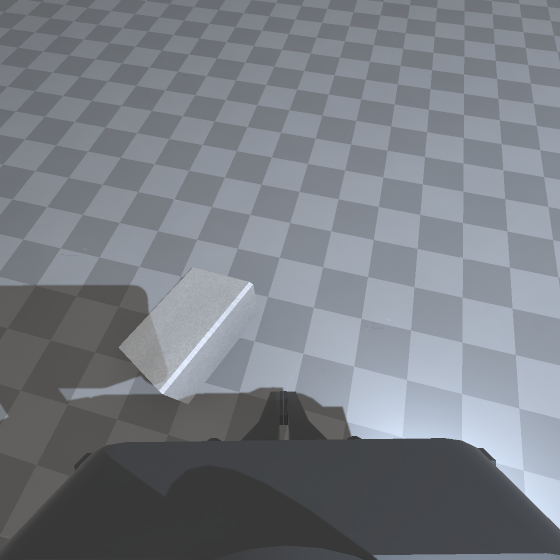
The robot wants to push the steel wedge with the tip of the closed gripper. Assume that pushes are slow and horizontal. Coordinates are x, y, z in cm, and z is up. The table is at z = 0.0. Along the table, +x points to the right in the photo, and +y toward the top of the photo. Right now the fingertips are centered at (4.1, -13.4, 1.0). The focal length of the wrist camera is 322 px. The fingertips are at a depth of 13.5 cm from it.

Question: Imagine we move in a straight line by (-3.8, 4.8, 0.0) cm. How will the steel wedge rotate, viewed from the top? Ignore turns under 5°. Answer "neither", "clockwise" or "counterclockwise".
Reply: counterclockwise

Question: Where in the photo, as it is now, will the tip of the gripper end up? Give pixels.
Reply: (206, 291)

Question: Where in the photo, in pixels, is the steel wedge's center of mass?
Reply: (195, 330)

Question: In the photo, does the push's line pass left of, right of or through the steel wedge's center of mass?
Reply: Right of it

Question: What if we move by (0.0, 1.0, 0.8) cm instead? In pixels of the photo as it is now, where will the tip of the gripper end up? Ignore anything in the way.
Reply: (283, 367)

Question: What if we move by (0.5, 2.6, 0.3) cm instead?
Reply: (294, 333)

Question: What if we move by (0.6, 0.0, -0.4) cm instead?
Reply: (297, 396)
